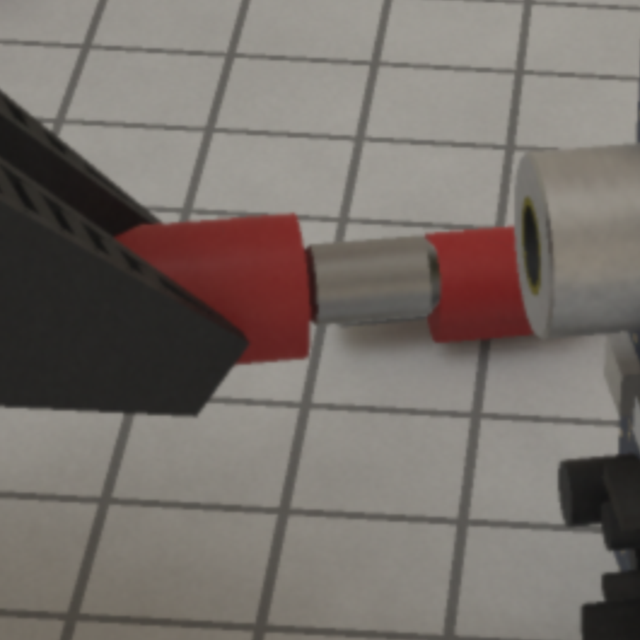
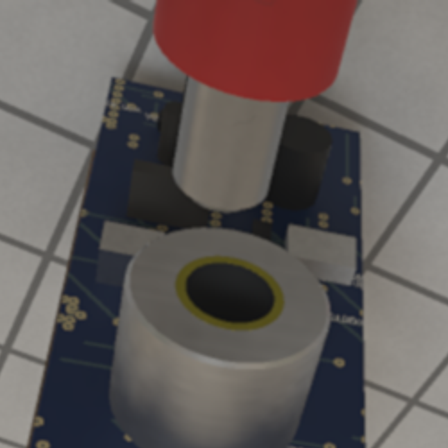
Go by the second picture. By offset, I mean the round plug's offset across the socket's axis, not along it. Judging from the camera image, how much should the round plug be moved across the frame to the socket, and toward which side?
2.9 mm toward the right
